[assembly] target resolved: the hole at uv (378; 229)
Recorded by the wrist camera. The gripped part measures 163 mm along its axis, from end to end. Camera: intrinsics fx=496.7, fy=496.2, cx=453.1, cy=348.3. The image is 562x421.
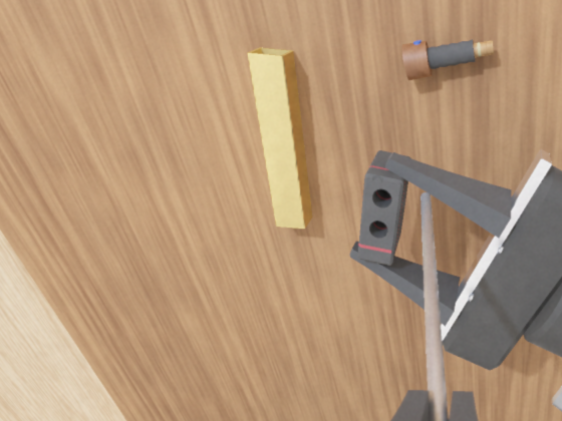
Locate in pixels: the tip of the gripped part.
(425, 197)
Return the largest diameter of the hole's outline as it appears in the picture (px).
19
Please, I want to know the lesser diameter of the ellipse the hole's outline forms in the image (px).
17
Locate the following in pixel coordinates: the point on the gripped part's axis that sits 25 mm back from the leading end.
(426, 217)
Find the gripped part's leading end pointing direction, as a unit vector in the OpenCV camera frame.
[-0.07, -0.62, 0.78]
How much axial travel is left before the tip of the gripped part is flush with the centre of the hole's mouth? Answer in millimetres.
0.4 mm
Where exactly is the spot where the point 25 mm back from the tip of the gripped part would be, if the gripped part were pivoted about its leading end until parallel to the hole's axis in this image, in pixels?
(420, 218)
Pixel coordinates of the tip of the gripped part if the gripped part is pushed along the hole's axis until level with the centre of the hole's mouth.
(425, 197)
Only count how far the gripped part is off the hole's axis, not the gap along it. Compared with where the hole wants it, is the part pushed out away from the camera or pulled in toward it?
Pulled in
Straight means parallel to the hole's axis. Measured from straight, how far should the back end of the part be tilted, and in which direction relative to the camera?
2°, away from the camera
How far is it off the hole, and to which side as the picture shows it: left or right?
17.9 mm to the right
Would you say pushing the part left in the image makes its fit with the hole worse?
No
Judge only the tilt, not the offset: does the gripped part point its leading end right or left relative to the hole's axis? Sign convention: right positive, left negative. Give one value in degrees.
-6
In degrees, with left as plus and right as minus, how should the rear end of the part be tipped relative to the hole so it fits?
+6°
